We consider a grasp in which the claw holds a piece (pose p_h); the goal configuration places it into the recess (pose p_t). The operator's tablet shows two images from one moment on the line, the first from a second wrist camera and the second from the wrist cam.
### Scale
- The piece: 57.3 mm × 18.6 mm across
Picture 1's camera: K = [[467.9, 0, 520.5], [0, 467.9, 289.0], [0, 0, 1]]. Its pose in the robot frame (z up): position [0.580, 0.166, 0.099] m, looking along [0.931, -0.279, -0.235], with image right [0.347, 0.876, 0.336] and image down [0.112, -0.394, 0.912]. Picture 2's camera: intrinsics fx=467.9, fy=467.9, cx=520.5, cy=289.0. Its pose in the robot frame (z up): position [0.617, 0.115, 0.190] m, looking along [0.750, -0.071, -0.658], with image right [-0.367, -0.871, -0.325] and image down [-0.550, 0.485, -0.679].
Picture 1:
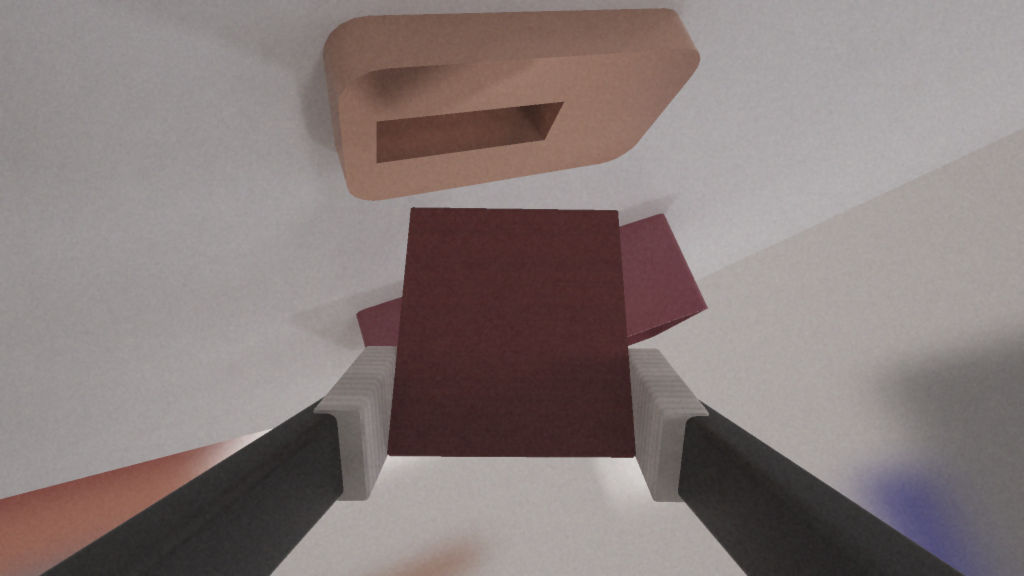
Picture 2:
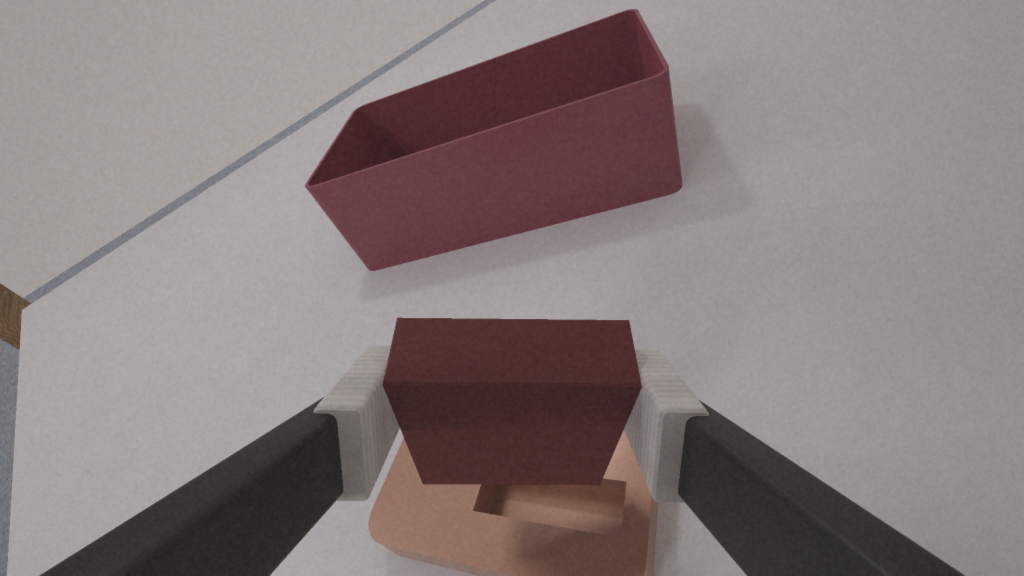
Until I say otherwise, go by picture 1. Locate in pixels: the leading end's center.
[514, 223]
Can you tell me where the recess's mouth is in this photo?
[471, 132]
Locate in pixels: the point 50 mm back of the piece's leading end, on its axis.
[512, 395]
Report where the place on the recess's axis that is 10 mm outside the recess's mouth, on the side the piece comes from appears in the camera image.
[481, 159]
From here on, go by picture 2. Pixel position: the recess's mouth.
[547, 496]
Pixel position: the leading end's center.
[511, 457]
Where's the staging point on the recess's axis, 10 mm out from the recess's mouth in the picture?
[539, 486]
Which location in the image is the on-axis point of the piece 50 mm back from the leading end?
[512, 381]
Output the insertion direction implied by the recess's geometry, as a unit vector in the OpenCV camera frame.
[0.32, 0.68, 0.66]
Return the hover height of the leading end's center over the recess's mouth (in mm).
32.5 mm
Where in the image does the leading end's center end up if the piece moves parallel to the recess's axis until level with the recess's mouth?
[540, 494]
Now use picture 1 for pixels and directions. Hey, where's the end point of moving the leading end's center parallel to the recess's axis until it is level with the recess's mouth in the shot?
[479, 131]
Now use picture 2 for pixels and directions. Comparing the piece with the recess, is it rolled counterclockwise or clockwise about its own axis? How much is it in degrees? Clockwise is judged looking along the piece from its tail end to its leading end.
counterclockwise, 15.0 degrees
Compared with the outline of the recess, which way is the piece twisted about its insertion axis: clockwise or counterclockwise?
It's twisted counterclockwise.
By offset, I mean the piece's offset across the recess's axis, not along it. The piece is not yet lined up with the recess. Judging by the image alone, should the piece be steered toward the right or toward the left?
Toward the right
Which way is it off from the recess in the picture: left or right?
Left
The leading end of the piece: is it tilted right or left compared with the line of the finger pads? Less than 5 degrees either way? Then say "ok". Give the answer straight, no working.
ok
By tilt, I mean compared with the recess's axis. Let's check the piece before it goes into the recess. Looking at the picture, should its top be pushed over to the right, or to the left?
Left
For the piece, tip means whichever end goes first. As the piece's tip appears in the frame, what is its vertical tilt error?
Tip tilted up
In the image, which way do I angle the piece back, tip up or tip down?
Tip down
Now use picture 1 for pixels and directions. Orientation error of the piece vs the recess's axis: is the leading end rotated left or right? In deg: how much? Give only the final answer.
right, 19.1 degrees
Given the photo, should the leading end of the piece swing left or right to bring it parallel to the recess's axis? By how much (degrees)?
left, 19.1 degrees
